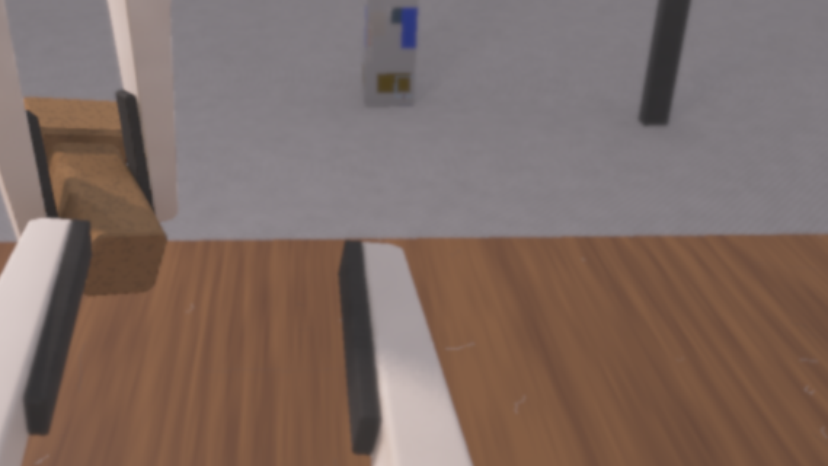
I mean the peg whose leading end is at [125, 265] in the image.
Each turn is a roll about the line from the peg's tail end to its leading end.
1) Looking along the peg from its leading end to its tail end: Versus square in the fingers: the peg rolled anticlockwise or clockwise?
clockwise
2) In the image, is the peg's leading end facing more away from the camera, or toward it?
toward
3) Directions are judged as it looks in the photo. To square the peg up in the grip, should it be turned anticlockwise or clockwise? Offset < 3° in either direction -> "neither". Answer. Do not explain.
anticlockwise
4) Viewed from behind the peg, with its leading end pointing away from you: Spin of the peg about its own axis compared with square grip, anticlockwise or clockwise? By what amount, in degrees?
15° anticlockwise
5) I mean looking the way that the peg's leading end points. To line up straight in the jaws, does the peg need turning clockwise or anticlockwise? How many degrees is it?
15° clockwise
